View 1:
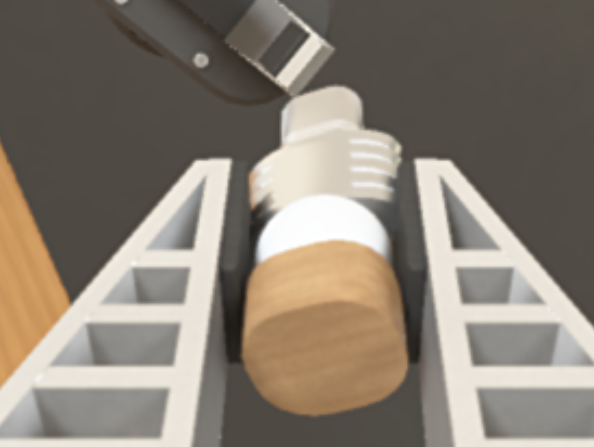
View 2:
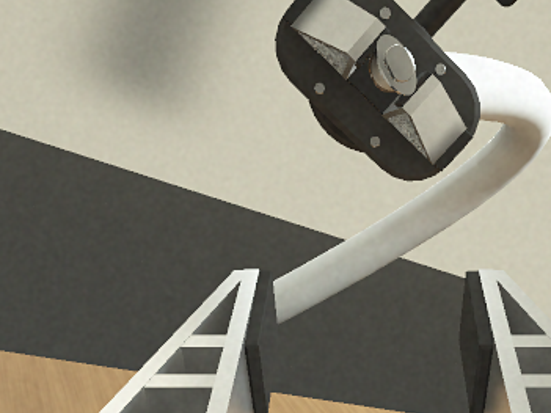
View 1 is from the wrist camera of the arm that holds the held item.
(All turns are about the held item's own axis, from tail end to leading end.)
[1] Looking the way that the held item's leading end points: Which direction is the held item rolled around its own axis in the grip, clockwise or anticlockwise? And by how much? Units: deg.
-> anticlockwise, 19°
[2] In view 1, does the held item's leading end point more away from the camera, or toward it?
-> away
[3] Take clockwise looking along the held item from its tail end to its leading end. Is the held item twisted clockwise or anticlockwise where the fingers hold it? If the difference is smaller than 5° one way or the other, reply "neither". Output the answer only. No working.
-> anticlockwise
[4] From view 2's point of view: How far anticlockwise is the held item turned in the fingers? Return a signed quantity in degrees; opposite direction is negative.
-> -19
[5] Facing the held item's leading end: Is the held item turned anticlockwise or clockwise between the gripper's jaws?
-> clockwise
